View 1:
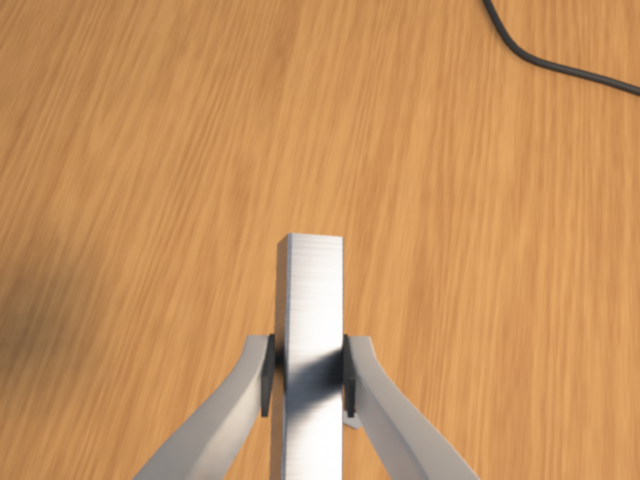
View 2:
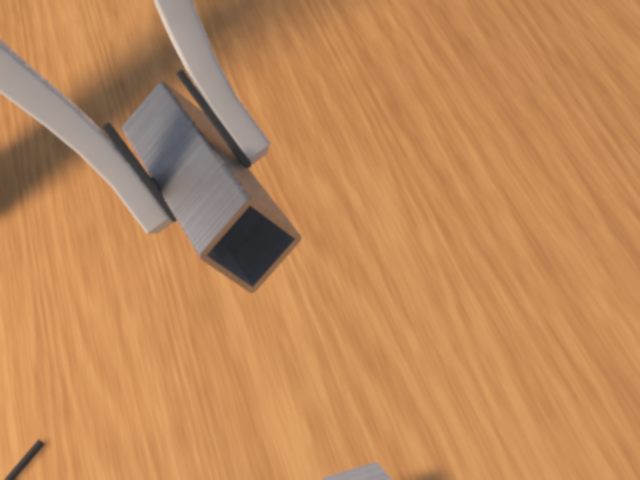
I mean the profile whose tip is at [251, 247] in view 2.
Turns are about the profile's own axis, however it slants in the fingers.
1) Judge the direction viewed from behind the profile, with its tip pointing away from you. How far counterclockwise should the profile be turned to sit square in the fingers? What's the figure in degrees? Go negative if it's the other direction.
15
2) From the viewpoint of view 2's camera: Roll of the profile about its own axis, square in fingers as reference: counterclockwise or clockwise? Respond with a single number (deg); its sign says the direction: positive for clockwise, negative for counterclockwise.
-15
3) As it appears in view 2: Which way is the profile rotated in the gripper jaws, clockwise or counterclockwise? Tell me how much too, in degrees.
Counterclockwise, 15°
